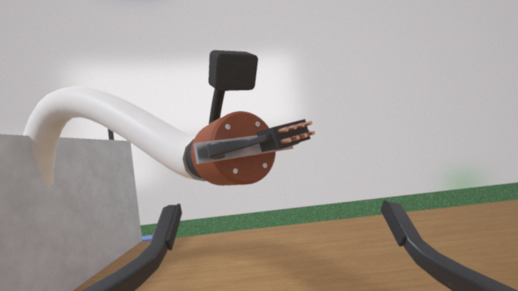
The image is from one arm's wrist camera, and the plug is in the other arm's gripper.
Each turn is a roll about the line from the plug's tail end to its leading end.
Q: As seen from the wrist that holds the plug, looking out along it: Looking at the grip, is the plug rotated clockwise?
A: Yes
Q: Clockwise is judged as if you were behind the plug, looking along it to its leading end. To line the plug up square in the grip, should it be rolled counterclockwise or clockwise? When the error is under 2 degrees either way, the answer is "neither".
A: Counterclockwise
